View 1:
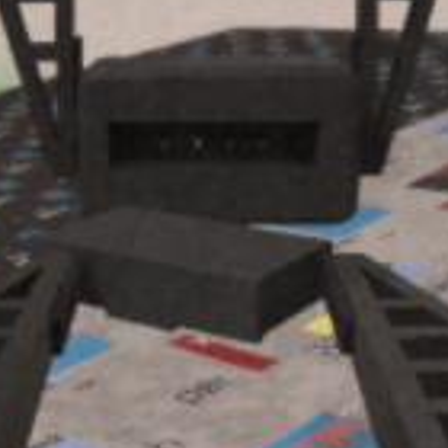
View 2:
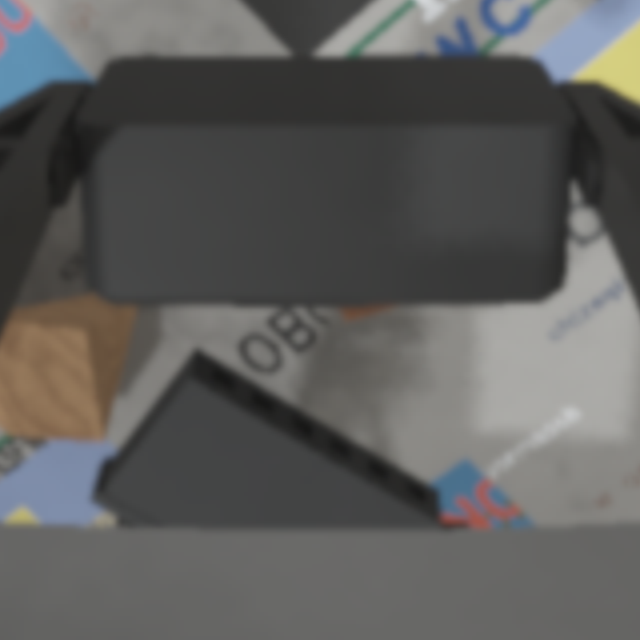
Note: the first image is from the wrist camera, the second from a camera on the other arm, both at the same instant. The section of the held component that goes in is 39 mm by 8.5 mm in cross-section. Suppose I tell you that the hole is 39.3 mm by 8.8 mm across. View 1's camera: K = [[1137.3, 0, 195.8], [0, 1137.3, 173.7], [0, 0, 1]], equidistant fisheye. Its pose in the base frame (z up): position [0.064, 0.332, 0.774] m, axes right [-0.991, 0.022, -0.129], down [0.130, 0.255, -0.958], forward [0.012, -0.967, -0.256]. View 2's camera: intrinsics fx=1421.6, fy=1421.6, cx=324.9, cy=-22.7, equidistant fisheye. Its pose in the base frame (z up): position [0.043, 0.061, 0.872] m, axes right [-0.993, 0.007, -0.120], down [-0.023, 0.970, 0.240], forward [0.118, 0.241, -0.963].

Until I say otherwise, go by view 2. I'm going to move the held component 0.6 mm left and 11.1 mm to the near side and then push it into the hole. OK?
Not yet. Swing the held component's rear end 34.6° right, pivoting on its leading end. Then make that move, and push it straight in.
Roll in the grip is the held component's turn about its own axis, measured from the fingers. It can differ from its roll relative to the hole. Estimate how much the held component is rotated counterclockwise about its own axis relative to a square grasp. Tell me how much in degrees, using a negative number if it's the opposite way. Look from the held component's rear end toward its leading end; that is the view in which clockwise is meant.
+0.5
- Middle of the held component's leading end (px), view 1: (223, 247)
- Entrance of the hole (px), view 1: (214, 145)
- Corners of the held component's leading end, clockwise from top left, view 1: (125, 205), (333, 239), (332, 293), (126, 253)
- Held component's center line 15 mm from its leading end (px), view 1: (169, 271)
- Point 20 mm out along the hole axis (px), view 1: (217, 167)
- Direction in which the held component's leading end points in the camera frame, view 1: [0.56, -0.19, 0.81]
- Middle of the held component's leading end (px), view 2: (321, 436)
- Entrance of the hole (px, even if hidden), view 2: (315, 262)
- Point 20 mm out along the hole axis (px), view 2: (316, 415)
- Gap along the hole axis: 29.2 mm
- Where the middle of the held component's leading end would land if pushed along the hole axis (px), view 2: (321, 228)
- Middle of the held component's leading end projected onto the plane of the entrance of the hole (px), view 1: (217, 204)
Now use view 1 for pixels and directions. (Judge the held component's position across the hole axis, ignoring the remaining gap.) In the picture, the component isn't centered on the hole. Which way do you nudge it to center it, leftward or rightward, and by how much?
Leftward, 0.7 mm
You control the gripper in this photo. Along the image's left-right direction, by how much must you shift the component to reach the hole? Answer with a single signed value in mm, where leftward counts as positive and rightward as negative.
+0.7 mm
